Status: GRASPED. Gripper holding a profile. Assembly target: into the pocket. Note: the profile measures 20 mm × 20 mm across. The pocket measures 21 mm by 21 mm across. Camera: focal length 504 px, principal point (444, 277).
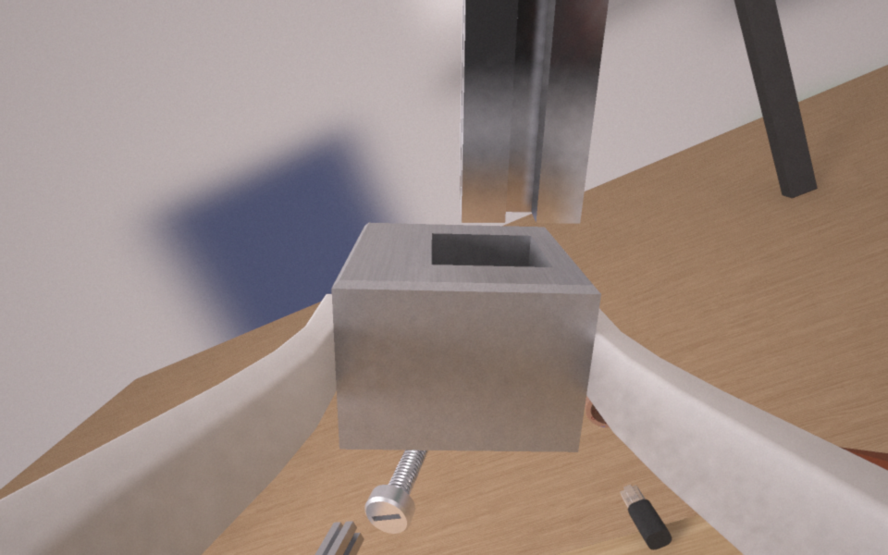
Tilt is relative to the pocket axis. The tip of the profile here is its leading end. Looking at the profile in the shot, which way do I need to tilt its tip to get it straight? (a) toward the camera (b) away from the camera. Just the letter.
a
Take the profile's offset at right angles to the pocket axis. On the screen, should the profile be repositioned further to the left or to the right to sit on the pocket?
It should be repositioned further to the left.
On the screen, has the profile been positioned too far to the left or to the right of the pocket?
It has been positioned too far to the right.
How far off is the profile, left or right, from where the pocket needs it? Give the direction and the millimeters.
4.6 mm right
